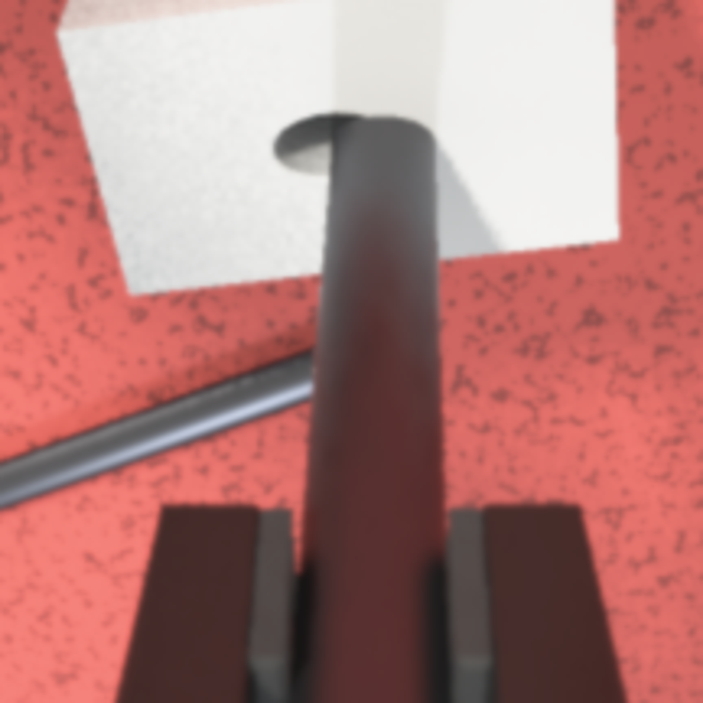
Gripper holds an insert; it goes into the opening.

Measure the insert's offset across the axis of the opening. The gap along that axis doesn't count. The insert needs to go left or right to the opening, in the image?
Left
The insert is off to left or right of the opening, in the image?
Right
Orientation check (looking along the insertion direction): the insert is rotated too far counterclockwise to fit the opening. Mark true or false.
False
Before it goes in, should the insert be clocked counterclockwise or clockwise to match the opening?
counterclockwise
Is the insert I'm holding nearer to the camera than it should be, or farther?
It's nearer than it should be.
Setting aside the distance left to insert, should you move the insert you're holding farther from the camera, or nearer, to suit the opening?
Farther
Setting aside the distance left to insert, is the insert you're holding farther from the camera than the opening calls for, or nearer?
Nearer
